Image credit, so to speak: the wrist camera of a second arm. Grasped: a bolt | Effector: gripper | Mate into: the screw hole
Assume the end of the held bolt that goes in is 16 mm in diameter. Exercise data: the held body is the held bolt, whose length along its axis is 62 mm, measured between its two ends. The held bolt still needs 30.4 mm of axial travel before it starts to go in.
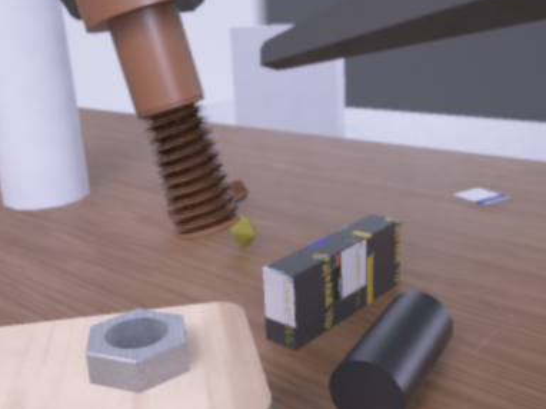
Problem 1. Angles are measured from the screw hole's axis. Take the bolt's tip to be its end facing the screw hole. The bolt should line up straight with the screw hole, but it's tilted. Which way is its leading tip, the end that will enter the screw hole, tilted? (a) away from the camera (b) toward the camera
b
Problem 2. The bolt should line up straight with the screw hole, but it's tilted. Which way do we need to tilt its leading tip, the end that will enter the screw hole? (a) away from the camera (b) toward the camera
a
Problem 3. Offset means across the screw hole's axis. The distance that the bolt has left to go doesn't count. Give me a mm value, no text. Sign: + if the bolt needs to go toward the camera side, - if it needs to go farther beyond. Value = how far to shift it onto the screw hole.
-13
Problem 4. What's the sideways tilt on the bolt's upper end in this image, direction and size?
Left, 12°
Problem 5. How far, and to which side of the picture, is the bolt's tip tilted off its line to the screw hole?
12° to the right
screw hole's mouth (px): [136, 332]
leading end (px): [208, 228]
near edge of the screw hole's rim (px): [136, 348]
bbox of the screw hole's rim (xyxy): [104, 317, 168, 349]
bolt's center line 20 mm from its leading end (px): [182, 143]
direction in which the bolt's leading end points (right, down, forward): [0.29, 0.94, 0.18]
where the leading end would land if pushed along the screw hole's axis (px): [218, 348]
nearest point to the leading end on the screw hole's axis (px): [122, 219]
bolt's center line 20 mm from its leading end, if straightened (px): [201, 141]
